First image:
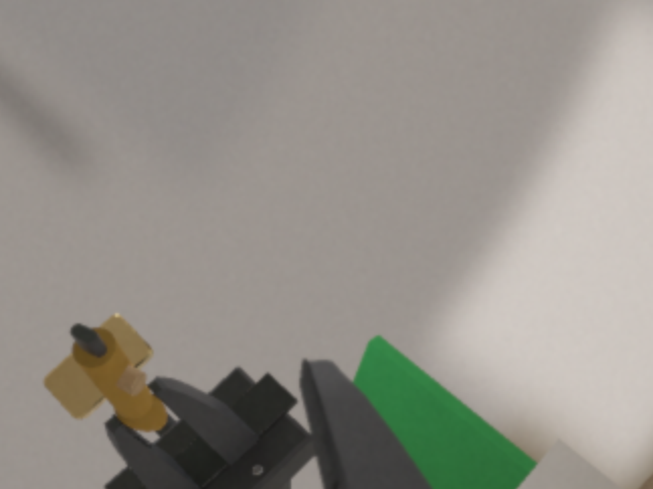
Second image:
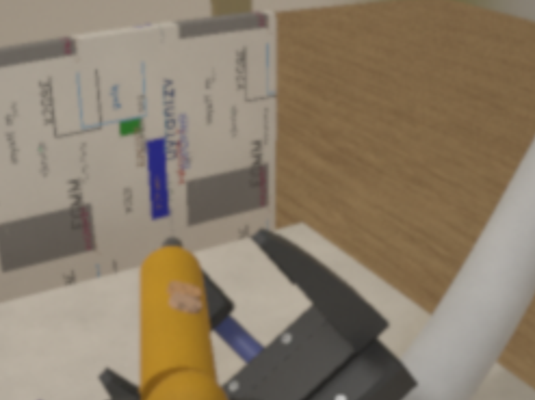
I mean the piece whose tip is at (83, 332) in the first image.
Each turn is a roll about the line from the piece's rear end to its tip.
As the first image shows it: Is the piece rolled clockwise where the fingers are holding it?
no
